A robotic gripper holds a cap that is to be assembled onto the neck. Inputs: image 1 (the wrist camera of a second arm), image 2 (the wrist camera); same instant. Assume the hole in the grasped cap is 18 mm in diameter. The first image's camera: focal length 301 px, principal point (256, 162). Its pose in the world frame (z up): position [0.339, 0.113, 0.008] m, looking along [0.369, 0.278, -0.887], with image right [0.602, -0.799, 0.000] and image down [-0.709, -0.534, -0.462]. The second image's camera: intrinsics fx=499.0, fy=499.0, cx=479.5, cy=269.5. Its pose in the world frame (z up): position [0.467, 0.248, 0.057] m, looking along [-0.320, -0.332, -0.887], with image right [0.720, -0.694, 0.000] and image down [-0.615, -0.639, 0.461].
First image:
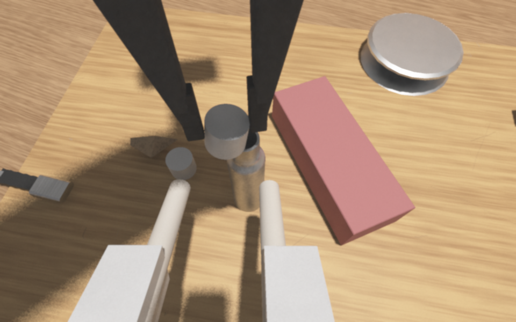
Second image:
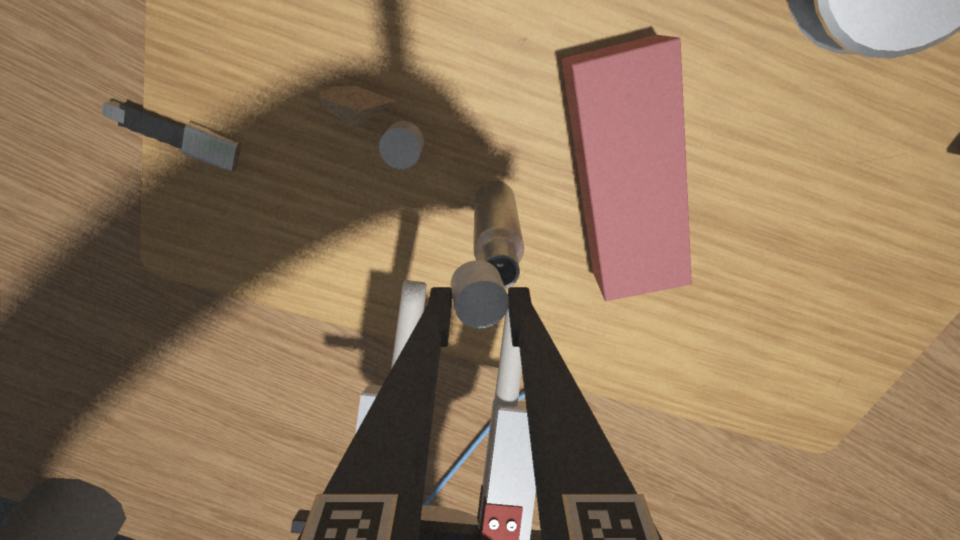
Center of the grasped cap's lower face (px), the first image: (225, 142)
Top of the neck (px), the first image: (244, 138)
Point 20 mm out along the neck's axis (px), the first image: (243, 116)
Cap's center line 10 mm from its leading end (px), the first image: (226, 131)
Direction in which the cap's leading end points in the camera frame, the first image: [-0.14, 0.48, 0.87]
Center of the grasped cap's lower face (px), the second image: (475, 282)
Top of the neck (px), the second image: (500, 272)
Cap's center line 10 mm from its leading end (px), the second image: (479, 294)
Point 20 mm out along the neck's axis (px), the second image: (502, 296)
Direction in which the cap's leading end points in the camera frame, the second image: [-0.15, -0.45, 0.88]
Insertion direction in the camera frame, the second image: [0.00, -0.46, 0.89]
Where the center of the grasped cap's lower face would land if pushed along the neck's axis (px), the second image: (475, 278)
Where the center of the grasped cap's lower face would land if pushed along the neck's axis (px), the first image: (225, 145)
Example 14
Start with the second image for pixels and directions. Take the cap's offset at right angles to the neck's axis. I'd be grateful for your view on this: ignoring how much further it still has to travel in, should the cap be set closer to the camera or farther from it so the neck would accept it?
closer
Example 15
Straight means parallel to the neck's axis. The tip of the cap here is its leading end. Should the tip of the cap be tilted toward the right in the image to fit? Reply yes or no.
yes
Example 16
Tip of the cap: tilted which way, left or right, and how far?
8° to the left
